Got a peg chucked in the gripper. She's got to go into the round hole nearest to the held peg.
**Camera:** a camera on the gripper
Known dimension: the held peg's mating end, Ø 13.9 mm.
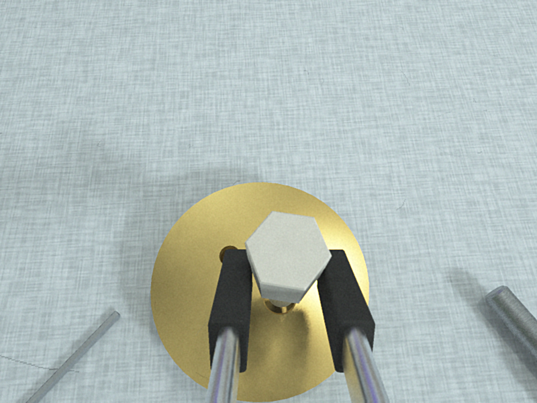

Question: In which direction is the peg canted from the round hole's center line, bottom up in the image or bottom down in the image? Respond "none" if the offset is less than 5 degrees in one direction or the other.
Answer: none

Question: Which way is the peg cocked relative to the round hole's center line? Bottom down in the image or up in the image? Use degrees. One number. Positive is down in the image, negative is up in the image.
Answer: 0

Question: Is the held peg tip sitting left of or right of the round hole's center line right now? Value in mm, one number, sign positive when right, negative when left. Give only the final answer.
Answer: +1

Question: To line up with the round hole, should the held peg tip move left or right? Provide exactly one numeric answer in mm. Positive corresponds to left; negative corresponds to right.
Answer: +1

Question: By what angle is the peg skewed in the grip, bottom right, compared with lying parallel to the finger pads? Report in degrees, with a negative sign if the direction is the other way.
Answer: 0

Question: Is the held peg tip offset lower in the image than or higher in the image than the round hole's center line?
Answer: Higher

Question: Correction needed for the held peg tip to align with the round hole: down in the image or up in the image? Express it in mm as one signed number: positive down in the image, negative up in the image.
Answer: +1
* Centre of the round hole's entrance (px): (279, 296)
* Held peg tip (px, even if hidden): (281, 293)
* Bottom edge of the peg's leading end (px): (281, 304)
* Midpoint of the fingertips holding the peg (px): (284, 269)
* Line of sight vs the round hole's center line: 9 degrees
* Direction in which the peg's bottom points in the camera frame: [0.01, 0.38, 0.92]

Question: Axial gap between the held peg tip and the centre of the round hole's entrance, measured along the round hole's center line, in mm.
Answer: Hard to tell from nearly end-on: probably 0 to 21 mm. A look from the side would settle it.
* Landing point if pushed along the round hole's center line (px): (280, 294)
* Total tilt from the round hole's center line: 0 degrees
